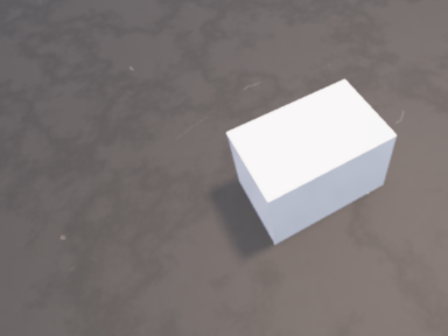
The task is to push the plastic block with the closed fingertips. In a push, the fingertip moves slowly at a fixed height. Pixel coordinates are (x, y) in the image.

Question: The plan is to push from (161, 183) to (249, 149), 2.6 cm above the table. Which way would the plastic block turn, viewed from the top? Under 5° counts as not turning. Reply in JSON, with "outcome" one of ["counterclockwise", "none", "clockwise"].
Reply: {"outcome": "clockwise"}
